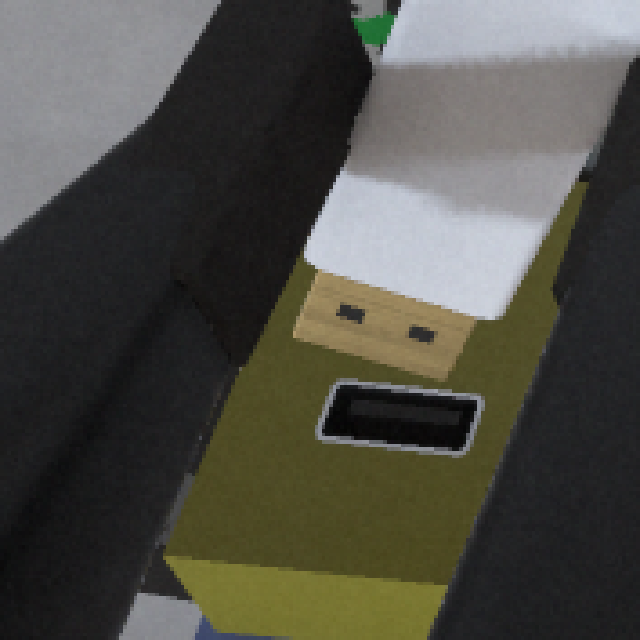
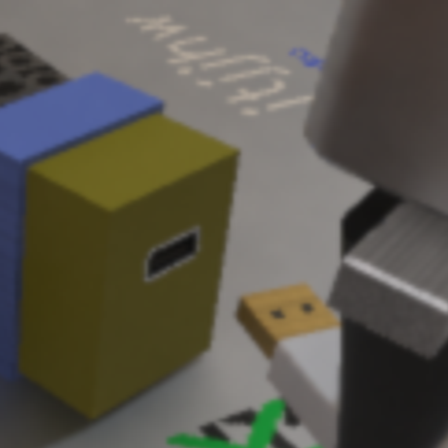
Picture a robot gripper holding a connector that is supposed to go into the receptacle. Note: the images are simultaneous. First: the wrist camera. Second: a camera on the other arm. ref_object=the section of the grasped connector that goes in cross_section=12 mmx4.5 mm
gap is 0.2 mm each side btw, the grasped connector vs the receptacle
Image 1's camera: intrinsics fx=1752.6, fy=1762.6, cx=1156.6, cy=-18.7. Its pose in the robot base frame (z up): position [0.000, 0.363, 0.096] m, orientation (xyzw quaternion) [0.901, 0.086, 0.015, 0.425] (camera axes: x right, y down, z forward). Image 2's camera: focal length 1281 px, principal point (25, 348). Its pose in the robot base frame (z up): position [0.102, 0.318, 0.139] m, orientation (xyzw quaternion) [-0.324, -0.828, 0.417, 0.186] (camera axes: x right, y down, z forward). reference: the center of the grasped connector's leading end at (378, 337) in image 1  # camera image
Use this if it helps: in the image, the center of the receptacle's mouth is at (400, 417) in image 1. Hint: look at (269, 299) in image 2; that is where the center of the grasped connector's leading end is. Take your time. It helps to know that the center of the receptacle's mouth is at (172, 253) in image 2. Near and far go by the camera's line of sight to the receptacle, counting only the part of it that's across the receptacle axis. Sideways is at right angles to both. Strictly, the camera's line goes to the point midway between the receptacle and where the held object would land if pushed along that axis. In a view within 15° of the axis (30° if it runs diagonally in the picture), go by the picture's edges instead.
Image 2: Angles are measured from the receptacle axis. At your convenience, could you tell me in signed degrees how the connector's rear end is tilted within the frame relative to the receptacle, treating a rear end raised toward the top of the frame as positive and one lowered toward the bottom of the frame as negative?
-18°

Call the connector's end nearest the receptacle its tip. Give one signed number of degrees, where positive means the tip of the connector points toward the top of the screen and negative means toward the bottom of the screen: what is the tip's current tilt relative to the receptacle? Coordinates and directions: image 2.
18

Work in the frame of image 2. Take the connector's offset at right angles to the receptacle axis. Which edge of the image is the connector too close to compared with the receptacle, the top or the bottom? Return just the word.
top

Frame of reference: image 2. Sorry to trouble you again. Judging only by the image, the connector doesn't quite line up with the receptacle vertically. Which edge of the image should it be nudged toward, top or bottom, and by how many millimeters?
Bottom, 0.8 mm

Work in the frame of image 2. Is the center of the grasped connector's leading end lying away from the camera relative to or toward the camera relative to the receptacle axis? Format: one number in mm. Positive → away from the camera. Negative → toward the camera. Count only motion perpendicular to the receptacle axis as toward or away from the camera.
-3.8

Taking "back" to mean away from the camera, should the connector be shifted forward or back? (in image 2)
back

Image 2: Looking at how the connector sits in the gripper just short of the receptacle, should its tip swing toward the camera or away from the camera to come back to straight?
Its tip should swing 12° toward the camera.

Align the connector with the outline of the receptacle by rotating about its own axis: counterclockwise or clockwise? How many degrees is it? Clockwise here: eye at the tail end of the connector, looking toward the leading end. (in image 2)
0°
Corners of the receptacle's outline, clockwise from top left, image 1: (338, 383), (479, 400), (463, 451), (319, 435)
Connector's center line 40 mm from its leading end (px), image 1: (523, 26)
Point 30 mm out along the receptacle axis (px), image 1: (337, 247)
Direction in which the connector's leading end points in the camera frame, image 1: [-0.50, 0.63, 0.59]
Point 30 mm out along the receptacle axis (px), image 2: (321, 332)
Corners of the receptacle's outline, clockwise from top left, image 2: (149, 253), (198, 228), (195, 253), (146, 279)
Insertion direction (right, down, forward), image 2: [-0.69, -0.44, 0.57]
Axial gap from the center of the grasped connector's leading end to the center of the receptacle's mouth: 21.6 mm
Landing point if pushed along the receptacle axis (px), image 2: (164, 243)
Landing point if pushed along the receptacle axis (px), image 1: (420, 451)

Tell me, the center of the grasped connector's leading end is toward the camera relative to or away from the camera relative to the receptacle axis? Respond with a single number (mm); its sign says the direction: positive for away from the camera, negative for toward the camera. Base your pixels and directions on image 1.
-3.9

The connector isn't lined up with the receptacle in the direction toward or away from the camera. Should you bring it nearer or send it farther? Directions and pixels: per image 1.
Farther
